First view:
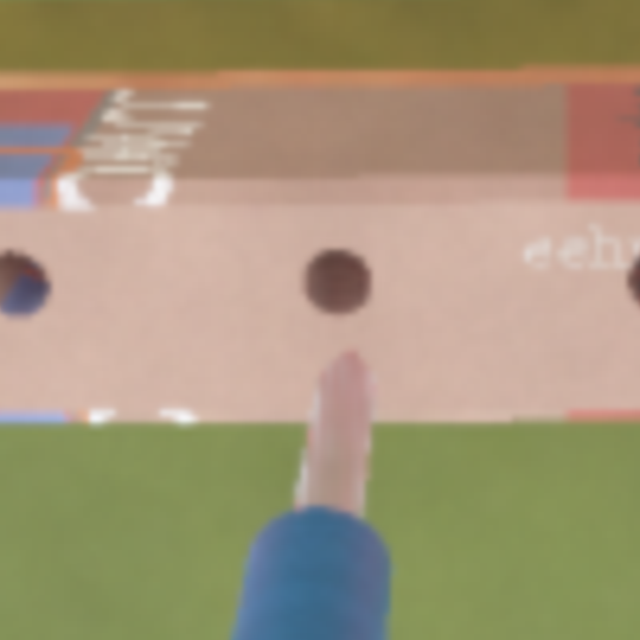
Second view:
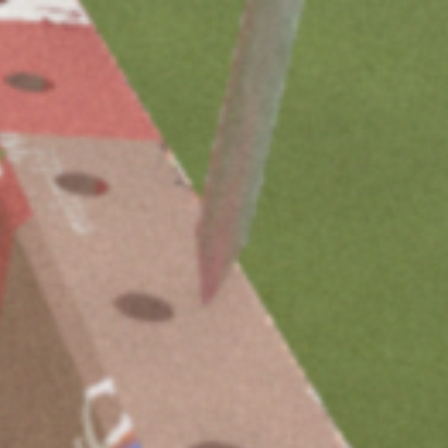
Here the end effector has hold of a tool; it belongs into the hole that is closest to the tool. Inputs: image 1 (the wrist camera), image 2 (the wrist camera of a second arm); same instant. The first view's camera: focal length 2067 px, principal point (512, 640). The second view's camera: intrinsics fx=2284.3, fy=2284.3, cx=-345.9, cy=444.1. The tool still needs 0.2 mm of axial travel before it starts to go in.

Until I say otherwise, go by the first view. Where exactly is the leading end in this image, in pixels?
(351, 352)
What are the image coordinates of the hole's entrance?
(337, 282)
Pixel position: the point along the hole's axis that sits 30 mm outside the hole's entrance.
(295, 432)
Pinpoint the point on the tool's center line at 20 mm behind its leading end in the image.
(336, 454)
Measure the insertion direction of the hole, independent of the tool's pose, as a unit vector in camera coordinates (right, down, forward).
[0.03, -0.51, 0.86]
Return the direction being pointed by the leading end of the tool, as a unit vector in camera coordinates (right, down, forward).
[-0.01, -0.51, 0.86]
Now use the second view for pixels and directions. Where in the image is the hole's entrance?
(144, 307)
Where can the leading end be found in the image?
(205, 304)
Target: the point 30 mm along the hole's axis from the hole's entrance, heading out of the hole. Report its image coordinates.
(210, 10)
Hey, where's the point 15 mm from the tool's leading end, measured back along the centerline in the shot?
(238, 159)
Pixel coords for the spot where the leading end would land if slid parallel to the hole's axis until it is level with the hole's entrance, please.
(205, 306)
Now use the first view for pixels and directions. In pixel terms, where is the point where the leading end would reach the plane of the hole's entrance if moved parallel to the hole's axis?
(351, 351)
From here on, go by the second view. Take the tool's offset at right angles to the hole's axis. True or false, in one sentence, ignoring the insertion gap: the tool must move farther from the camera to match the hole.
False, it must not move farther from the camera.
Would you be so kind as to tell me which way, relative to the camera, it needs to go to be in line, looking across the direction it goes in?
Toward the camera
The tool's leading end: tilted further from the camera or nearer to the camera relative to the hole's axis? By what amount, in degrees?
2.1 degrees nearer
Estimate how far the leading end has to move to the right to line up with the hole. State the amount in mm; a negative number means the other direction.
-5.6
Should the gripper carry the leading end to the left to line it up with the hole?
Yes
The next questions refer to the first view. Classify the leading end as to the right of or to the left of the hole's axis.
Right
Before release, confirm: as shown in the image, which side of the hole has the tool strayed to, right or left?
Right
